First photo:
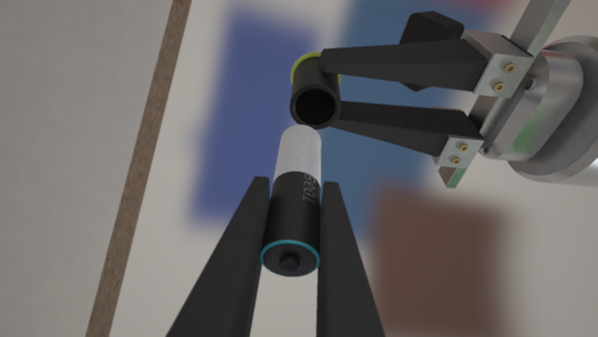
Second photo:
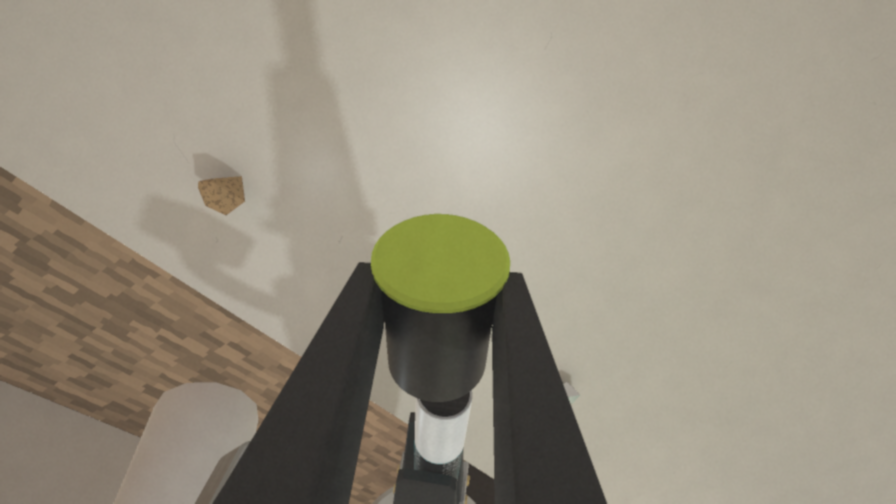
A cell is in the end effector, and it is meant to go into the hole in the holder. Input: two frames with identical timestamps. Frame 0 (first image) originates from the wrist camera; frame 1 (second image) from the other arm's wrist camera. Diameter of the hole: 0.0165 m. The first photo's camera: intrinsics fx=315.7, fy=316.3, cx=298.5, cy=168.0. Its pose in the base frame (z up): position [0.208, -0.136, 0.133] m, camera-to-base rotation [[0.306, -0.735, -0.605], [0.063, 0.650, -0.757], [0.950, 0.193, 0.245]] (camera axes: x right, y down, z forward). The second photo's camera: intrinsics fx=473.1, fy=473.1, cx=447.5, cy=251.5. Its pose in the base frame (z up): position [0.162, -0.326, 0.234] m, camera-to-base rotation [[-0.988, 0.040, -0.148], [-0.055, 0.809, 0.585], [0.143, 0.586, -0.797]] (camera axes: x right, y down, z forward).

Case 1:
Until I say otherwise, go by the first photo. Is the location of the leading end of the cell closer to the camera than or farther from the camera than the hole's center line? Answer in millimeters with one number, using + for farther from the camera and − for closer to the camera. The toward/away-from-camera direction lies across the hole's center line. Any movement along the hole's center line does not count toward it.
2
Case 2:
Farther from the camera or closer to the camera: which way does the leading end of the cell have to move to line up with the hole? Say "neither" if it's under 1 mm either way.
closer
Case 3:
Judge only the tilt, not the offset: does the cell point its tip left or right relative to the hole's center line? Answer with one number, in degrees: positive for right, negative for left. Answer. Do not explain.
1
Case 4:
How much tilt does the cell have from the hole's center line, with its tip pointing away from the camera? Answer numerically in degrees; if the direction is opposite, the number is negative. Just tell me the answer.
1
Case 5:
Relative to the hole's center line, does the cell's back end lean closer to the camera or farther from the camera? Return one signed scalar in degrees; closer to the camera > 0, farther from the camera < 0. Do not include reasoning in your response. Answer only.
1
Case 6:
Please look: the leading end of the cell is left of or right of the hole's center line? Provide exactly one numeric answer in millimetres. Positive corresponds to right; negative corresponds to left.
-5
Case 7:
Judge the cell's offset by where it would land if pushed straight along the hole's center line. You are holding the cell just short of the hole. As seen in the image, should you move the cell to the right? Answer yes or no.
Yes
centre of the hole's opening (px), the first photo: (315, 108)
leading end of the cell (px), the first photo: (300, 141)
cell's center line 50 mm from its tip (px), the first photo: (289, 261)
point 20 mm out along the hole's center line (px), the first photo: (314, 137)
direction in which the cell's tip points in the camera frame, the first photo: [0.06, -0.63, 0.77]
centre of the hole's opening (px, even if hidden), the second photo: (437, 358)
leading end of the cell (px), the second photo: (444, 392)
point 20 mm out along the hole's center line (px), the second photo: (435, 407)
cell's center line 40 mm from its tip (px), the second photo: (437, 461)
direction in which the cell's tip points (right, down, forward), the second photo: [0.06, -0.73, -0.68]
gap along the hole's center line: 21 mm
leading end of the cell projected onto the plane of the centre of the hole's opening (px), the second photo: (447, 341)
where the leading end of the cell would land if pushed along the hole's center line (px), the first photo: (303, 111)
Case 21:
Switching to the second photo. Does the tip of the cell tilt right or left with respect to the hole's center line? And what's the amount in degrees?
right, 1°
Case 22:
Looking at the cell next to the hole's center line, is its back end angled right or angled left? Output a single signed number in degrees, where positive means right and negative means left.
-1
